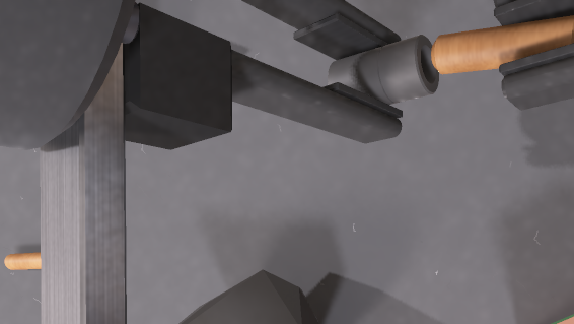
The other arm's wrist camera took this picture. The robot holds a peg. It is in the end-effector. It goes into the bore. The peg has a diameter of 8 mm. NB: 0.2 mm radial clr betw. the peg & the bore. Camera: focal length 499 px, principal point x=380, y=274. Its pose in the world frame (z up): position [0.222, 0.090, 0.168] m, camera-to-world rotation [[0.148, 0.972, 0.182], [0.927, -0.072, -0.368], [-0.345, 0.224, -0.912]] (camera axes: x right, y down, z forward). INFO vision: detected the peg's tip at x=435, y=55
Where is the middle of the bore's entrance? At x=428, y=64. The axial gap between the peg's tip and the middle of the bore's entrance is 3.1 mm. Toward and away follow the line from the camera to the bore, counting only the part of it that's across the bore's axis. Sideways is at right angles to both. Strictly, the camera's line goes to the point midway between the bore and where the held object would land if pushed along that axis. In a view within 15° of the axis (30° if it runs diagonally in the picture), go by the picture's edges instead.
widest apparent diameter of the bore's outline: 40 px
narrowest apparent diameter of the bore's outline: 14 px
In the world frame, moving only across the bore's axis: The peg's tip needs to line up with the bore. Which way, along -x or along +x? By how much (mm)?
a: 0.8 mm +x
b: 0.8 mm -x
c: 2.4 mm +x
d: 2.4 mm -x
a
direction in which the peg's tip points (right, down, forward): [-0.87, -0.10, 0.48]
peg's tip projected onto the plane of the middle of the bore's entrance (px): x=423, y=59
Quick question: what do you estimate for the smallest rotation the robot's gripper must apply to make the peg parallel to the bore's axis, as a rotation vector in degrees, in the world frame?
[-1, -1, 8]
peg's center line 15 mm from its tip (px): x=503, y=47
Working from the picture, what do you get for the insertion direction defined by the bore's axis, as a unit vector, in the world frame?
[0.00, -0.99, -0.15]
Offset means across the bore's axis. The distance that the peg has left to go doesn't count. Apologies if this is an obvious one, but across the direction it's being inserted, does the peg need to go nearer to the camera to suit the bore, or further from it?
further
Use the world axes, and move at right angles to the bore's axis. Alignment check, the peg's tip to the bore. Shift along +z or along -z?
-z
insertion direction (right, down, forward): [-0.87, 0.04, 0.50]
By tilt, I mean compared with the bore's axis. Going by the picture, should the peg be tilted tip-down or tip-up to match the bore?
tip-down
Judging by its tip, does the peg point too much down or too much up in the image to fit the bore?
up
